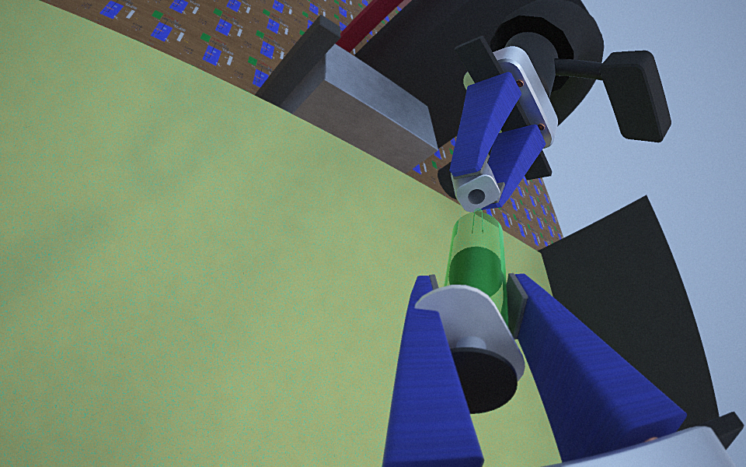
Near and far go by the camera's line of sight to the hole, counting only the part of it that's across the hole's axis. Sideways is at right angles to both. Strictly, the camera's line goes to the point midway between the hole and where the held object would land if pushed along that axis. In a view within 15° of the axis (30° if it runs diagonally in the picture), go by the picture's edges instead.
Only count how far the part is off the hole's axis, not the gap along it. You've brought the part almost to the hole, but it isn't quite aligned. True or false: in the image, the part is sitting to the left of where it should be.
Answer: True
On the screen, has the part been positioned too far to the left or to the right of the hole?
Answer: It has been positioned too far to the left.
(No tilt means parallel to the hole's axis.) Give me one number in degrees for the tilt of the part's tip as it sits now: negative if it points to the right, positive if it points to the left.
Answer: -7°
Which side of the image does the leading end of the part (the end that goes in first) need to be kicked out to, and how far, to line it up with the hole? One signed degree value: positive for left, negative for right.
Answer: 7°
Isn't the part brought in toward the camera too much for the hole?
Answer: No
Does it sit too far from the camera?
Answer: Yes.
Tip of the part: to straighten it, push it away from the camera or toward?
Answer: Toward
